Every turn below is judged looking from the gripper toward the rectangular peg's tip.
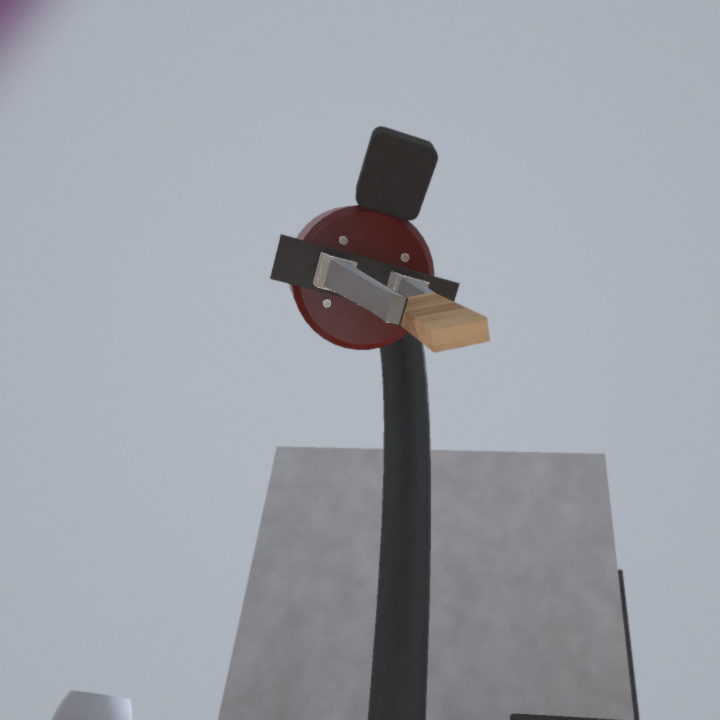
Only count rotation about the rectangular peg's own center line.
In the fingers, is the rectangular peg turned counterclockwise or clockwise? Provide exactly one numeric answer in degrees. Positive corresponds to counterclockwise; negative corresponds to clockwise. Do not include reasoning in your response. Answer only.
-25
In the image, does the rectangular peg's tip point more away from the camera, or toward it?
Toward
